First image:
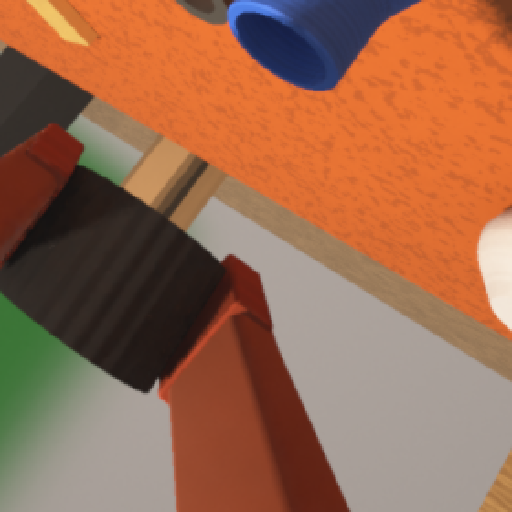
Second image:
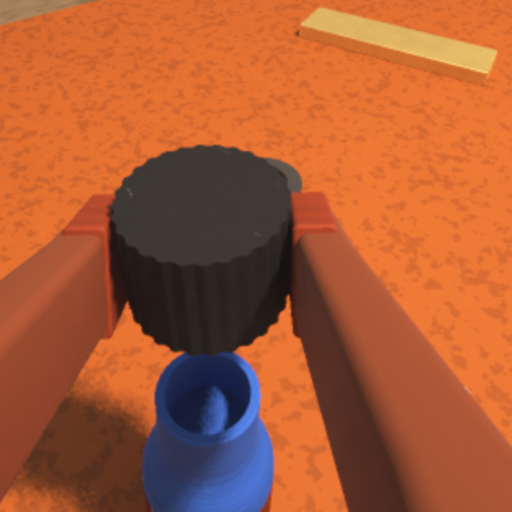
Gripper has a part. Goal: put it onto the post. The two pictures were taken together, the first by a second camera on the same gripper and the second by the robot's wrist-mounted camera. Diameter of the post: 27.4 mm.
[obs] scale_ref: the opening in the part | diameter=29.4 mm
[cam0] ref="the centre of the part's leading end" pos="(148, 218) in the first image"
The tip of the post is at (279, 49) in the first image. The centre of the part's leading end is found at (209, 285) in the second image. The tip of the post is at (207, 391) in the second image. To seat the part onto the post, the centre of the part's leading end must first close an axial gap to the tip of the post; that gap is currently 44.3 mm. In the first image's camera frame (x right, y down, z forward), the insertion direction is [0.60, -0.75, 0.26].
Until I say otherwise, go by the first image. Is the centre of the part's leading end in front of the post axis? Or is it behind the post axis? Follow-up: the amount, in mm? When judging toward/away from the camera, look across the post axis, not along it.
in front, 3.0 mm

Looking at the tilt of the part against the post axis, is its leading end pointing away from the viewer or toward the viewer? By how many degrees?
toward, 1 degree

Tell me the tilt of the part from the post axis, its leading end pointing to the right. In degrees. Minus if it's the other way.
-3

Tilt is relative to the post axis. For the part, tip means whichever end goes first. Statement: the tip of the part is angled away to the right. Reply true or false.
false
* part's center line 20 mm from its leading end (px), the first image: (85, 310)
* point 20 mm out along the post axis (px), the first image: (223, 123)
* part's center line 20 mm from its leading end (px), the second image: (203, 216)
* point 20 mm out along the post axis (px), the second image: (207, 343)
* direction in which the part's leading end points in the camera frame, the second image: [0.02, 0.83, 0.56]
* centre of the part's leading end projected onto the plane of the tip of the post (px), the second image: (210, 402)
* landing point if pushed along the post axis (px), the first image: (282, 44)

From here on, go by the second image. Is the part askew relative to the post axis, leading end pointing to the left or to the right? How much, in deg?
right, 3 degrees

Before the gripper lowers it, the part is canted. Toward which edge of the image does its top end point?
Left
